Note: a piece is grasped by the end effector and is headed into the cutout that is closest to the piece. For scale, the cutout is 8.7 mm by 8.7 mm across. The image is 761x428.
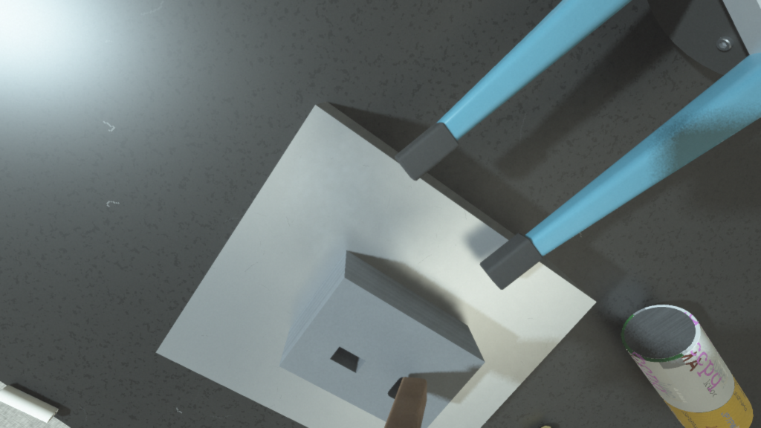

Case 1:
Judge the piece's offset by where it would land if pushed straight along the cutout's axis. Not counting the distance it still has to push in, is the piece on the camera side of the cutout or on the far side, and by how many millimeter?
On the camera side, 3.4 mm.
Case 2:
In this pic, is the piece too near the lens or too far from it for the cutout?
Too near
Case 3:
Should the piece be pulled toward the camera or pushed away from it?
pushed
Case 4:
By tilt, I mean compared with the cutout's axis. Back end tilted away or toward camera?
toward
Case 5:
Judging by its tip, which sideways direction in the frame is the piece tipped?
Right
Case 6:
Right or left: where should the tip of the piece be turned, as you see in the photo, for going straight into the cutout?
left
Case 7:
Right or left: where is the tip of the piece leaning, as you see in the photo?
right
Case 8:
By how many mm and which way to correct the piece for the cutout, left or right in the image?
3.2 mm left
